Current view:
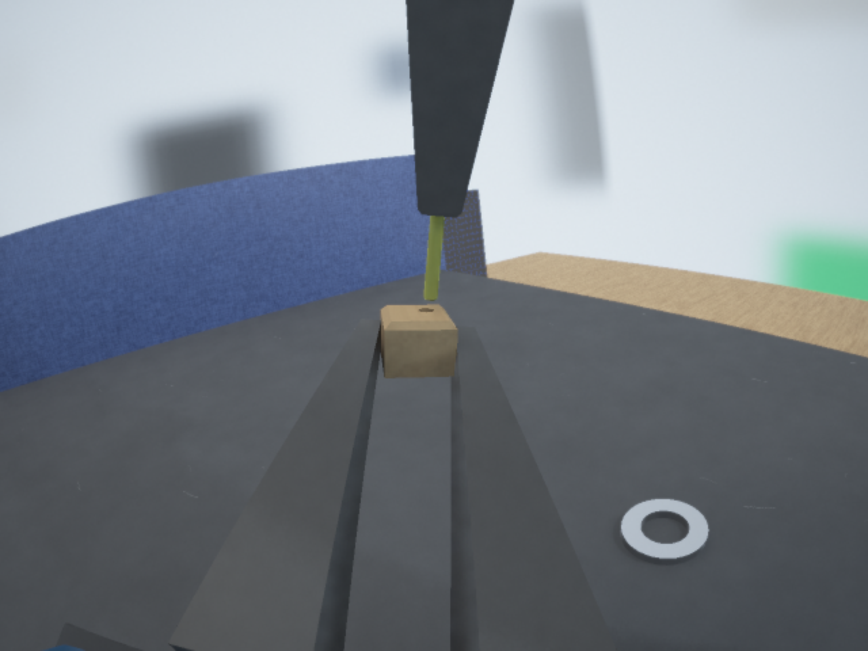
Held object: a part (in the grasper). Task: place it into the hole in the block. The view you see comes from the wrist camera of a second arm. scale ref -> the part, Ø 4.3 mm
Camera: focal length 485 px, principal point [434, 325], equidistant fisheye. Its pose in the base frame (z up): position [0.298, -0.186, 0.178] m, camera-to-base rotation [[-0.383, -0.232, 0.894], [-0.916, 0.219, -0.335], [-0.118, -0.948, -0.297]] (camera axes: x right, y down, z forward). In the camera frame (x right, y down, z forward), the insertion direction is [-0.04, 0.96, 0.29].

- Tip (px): [430, 299]
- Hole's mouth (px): [426, 310]
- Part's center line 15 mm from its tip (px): [434, 251]
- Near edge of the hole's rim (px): [425, 312]
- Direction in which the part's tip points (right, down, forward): [-0.08, 0.95, 0.29]
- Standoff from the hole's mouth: 2.3 mm
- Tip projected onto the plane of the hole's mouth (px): [430, 306]
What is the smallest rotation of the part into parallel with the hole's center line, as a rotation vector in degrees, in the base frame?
[-2, 1, 0]
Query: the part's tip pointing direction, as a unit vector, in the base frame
[0.07, 0.19, -0.98]
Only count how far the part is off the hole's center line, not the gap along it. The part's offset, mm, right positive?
1.2 mm
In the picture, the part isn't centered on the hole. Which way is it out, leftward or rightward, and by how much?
Rightward, 1.2 mm
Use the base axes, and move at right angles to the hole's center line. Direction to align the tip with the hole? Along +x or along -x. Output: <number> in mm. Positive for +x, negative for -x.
-3.2
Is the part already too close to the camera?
No
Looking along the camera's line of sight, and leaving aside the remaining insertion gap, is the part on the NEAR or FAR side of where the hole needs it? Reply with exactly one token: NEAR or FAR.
FAR
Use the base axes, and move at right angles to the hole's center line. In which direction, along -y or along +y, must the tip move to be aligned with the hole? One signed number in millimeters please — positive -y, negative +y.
-2.6
